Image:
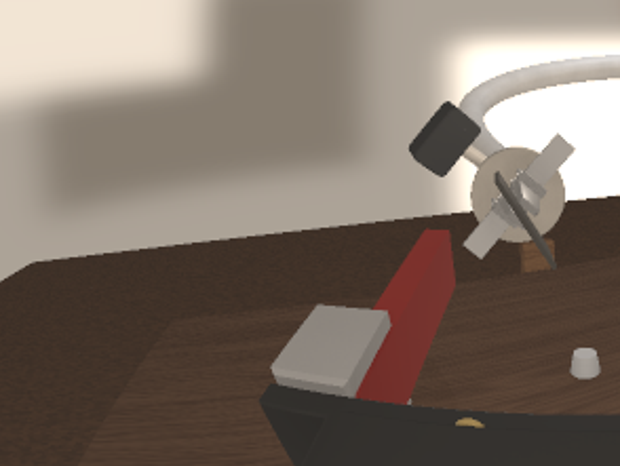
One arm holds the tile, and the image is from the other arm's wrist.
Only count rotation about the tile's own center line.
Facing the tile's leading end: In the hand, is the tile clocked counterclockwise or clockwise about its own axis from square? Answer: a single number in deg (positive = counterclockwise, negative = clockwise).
-17
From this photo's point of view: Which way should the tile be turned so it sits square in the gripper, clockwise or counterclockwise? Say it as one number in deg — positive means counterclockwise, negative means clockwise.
17
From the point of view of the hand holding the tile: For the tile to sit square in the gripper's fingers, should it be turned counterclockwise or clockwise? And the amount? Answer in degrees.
17° clockwise
